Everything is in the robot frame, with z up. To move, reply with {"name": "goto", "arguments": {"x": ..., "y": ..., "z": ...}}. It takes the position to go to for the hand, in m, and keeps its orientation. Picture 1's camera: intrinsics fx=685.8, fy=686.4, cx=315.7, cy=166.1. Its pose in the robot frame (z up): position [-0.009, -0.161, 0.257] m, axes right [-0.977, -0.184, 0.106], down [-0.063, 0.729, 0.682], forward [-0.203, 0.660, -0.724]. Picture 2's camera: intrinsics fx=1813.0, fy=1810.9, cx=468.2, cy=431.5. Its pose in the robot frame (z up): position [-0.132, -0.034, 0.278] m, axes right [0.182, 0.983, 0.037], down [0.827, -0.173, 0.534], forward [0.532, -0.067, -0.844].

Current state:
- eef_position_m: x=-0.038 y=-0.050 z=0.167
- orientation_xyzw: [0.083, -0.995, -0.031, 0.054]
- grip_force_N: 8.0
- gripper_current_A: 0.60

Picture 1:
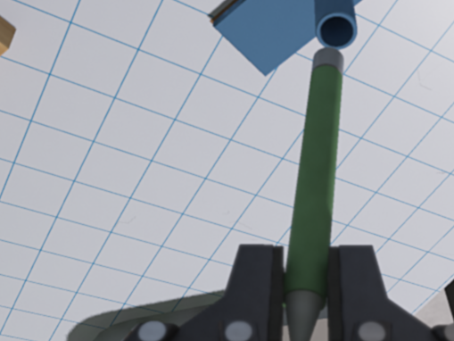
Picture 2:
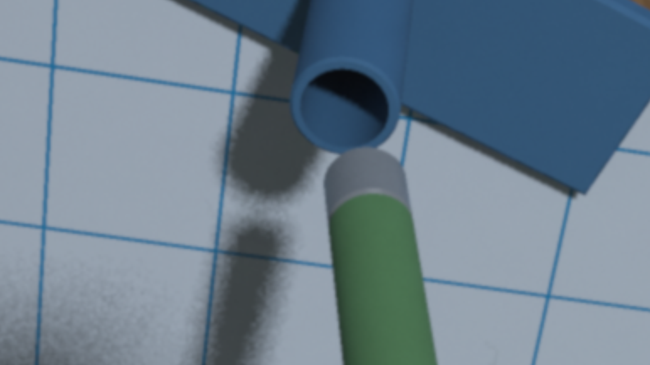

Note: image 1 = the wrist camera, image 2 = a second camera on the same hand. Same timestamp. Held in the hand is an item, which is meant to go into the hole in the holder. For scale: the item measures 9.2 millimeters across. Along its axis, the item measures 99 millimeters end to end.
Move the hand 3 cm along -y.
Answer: {"name": "goto", "arguments": {"x": -0.038, "y": -0.080, "z": 0.167}}

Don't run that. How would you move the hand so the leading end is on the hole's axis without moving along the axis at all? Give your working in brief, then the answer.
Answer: Now at x=-0.038 y=-0.050 z=0.167
Move by x=-0.002 y=-0.003 z=0.000
x: -0.038 - 0.002 = -0.040
y: -0.050 - 0.003 = -0.053
z: 0.167 + 0.000 = 0.167
Answer: {"name": "goto", "arguments": {"x": -0.040, "y": -0.053, "z": 0.167}}
